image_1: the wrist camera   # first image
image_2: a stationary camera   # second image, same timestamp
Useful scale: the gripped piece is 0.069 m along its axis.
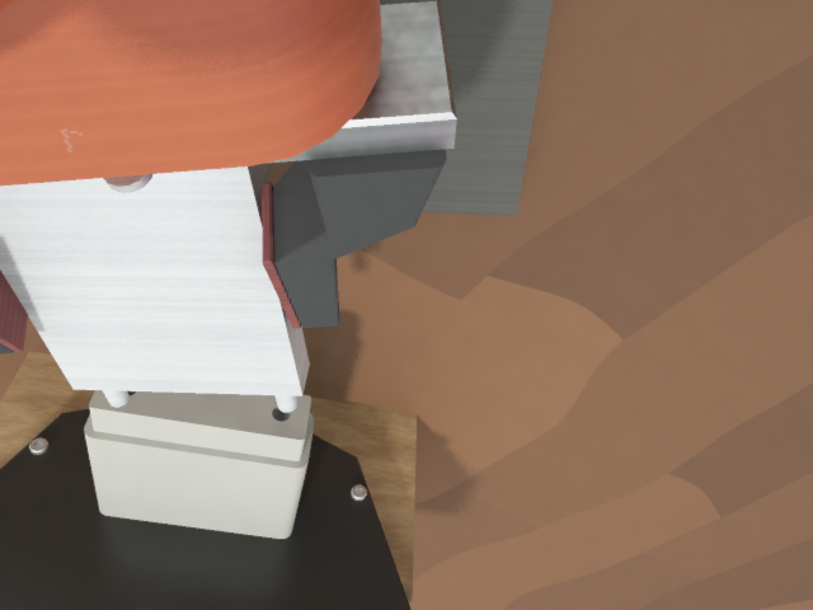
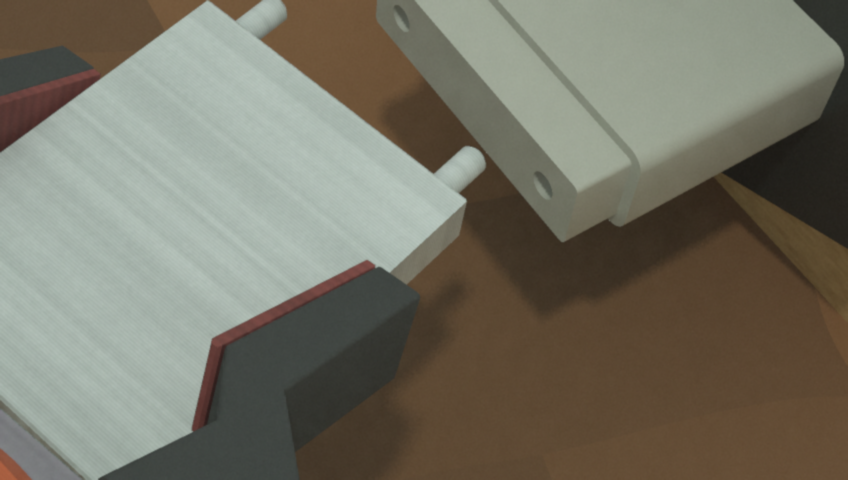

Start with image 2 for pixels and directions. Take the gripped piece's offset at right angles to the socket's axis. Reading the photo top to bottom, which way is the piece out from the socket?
Toward the top
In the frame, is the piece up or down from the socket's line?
It's up from the line in the frame.
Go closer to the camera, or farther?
Farther.
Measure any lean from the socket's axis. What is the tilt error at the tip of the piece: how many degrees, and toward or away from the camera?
8° away from the camera
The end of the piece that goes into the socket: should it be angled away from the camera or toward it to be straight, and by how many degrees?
Toward the camera, 8°
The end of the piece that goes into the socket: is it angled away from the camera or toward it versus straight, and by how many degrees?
Away from the camera, 8°
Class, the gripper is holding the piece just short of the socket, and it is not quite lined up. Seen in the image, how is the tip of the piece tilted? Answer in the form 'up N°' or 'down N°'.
up 13°
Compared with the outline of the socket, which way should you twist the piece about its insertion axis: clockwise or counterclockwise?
Twist it counterclockwise.
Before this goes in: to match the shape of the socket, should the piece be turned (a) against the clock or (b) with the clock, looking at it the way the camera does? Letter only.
a
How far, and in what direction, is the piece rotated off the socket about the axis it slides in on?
2 degrees clockwise
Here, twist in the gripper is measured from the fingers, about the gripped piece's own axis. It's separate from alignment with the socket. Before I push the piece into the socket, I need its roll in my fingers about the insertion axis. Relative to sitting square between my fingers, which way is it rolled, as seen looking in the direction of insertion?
Clockwise
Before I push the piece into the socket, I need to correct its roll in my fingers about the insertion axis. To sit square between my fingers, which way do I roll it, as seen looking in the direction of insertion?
Counterclockwise
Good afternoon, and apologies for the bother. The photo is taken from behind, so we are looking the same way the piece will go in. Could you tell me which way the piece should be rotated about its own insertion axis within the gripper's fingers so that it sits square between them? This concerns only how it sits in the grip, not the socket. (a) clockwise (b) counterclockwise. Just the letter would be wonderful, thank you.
b
